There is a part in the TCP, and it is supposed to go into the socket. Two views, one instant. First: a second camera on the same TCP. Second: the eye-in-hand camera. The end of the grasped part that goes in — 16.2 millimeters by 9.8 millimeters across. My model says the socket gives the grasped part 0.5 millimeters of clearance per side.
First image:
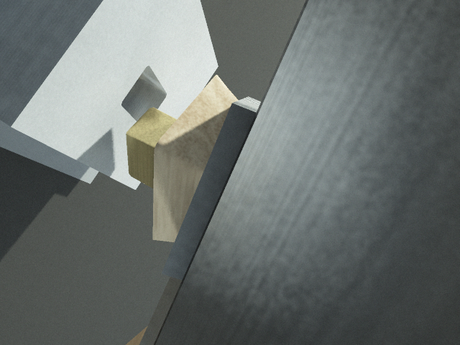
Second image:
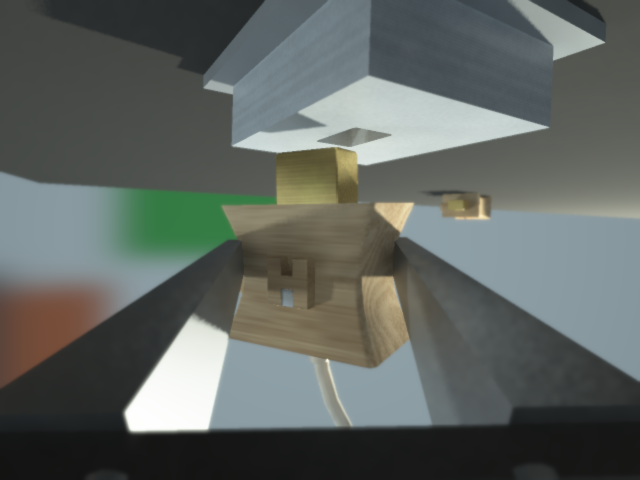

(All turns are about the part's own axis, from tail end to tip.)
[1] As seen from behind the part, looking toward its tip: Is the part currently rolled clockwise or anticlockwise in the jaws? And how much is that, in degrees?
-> 32° anticlockwise

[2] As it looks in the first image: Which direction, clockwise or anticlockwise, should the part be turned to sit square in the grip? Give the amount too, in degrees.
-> 32° clockwise

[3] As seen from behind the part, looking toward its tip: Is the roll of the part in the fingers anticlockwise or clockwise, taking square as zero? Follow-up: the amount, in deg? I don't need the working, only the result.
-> 32° anticlockwise
